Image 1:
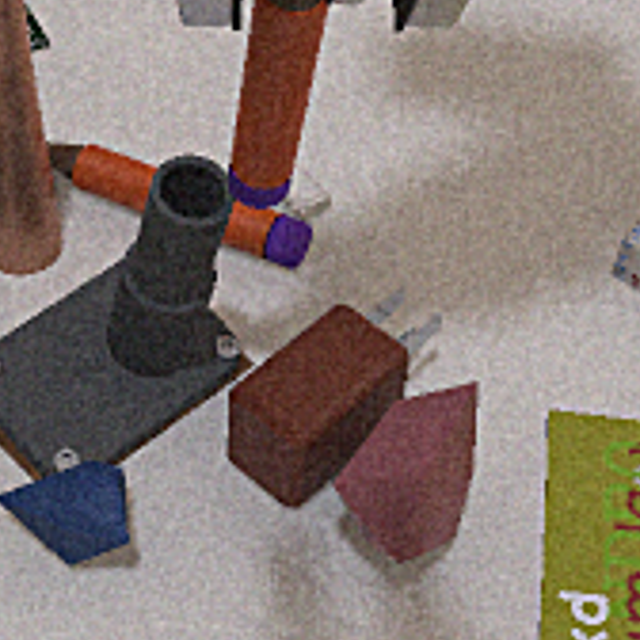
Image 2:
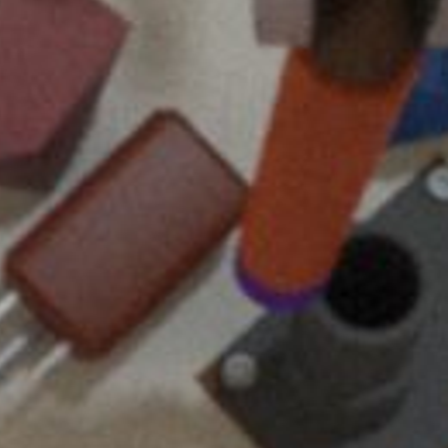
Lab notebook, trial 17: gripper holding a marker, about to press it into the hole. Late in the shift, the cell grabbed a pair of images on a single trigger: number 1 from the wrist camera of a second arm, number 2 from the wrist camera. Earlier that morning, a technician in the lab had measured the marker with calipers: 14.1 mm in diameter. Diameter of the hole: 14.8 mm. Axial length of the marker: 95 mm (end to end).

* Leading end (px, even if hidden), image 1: (258, 183)
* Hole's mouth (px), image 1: (193, 190)
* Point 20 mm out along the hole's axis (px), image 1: (208, 138)
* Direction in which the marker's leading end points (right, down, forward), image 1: [-0.07, 0.46, 0.88]
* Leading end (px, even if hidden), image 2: (279, 268)
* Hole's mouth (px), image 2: (370, 281)
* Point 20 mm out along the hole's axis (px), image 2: (380, 242)
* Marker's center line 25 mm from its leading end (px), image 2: (302, 203)
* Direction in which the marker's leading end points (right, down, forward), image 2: [-0.11, 0.32, 0.94]
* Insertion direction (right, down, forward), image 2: [0.00, 0.25, 0.97]
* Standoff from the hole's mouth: 6.0 mm
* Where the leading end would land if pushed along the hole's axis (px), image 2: (279, 279)
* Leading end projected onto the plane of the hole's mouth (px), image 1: (253, 198)
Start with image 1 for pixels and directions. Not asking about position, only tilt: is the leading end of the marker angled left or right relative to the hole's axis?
Right
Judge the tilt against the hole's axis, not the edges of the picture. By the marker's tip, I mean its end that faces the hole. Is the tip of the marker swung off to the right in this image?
Yes.
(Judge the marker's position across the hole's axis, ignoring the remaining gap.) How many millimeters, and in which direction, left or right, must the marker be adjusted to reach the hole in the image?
13.4 mm, left
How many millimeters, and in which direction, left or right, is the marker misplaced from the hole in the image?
13.4 mm, right
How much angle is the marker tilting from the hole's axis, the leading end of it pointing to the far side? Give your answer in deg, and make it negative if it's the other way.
+5
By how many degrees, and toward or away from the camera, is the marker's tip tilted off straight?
5 degrees, away from the camera.
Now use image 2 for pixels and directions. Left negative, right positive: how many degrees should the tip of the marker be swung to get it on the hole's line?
5°
